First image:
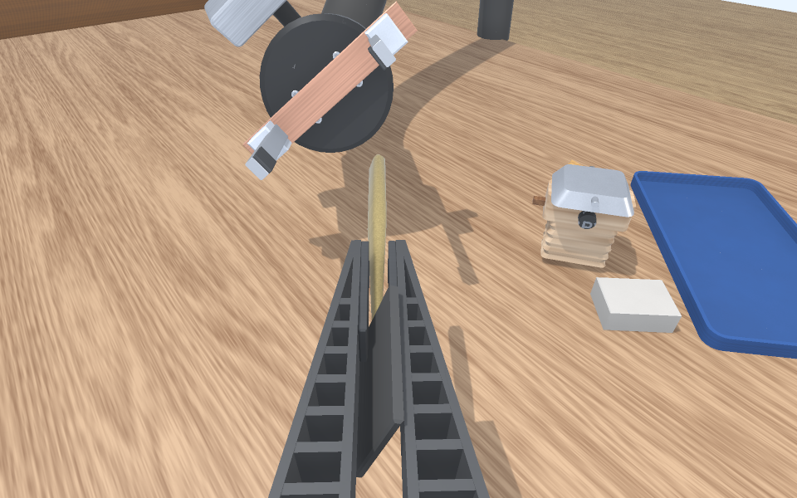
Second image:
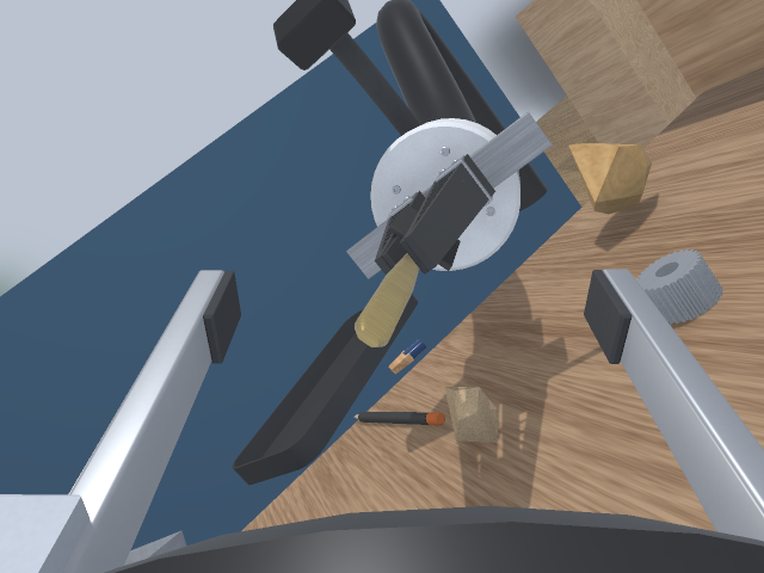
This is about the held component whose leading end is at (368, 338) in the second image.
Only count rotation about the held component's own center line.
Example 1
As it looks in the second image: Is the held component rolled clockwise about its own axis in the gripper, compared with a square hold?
no
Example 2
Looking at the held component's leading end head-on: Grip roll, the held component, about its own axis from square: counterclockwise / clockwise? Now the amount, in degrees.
18° counterclockwise
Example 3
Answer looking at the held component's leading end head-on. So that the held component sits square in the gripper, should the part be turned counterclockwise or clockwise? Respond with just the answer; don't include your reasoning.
clockwise
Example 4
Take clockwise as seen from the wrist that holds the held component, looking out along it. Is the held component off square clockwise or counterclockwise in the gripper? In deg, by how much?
18° clockwise
